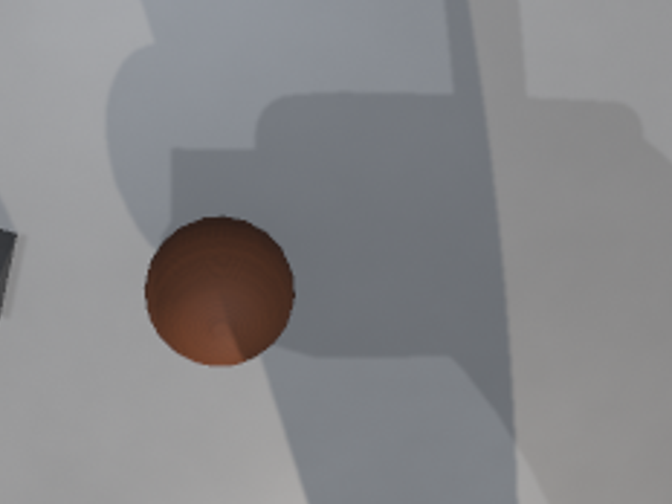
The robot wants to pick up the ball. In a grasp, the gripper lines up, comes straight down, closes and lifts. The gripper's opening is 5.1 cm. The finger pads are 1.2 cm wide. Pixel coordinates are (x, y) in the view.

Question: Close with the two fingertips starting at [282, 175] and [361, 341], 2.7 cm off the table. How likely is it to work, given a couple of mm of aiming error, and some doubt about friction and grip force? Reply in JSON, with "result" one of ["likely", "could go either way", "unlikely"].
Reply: {"result": "unlikely"}
